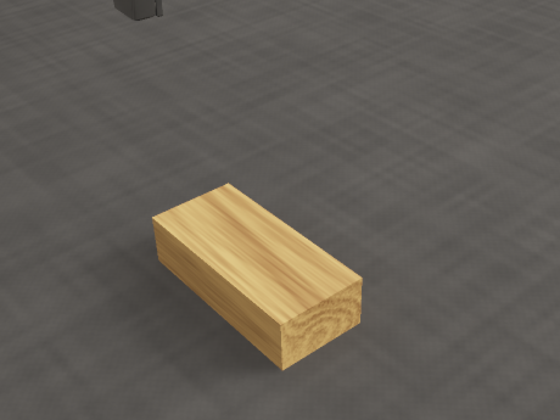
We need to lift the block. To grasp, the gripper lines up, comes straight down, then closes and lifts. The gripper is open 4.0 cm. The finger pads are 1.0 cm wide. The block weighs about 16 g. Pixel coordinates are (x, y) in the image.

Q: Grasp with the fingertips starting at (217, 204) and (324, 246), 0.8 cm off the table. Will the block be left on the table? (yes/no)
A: yes
